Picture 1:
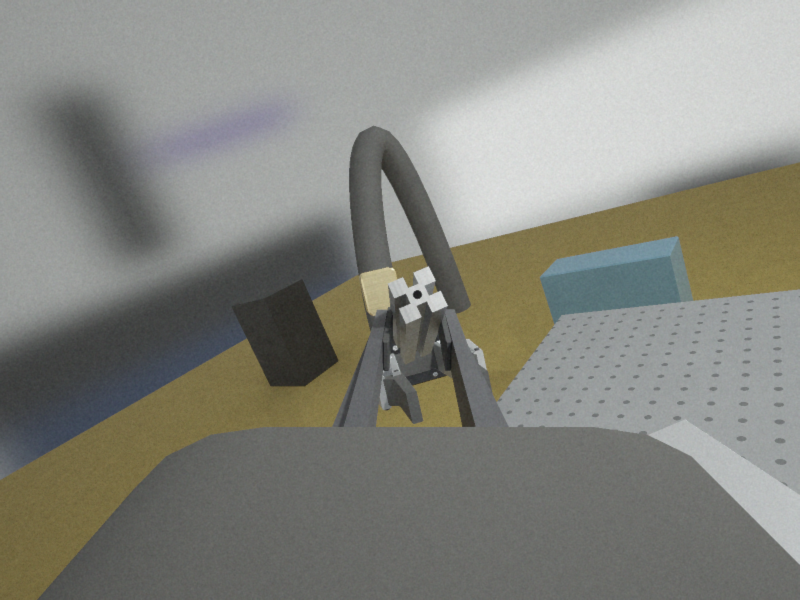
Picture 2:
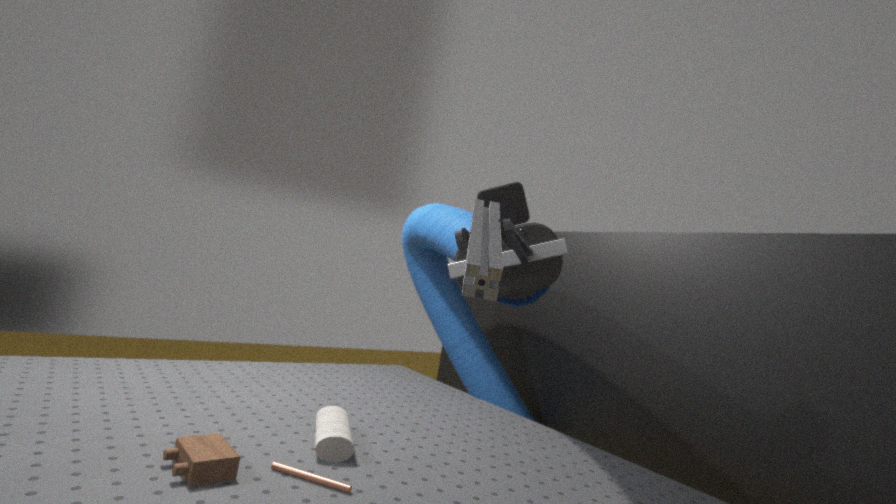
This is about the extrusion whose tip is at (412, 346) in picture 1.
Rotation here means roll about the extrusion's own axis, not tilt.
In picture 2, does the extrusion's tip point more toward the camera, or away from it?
Toward
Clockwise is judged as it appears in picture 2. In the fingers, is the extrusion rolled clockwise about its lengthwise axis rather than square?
Yes
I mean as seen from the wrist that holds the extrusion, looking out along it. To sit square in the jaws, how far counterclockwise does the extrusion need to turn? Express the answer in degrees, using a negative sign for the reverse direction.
-24
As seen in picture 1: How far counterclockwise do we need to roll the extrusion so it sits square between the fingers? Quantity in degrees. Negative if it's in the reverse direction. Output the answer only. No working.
-24
